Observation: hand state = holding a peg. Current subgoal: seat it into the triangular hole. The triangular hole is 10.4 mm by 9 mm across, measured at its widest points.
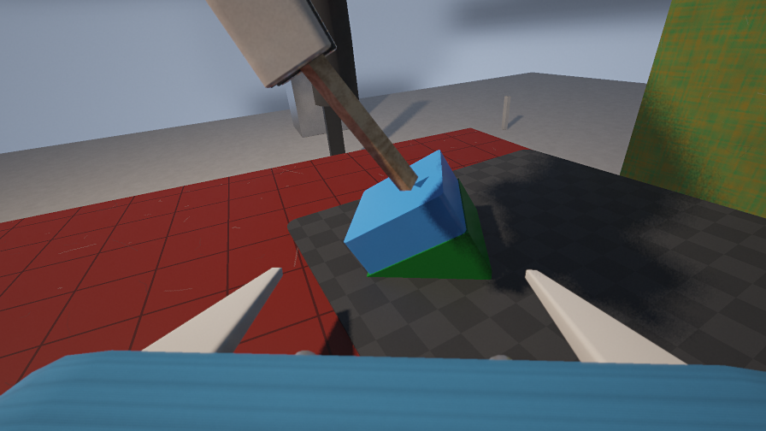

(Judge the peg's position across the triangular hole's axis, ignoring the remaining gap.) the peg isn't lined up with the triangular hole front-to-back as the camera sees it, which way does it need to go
back, away from the camera
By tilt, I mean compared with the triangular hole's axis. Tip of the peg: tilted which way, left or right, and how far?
5° to the right
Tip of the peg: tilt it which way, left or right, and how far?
5° to the left
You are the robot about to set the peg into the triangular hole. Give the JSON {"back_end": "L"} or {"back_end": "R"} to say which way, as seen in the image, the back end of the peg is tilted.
{"back_end": "L"}
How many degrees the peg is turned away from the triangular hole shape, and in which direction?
10° counterclockwise
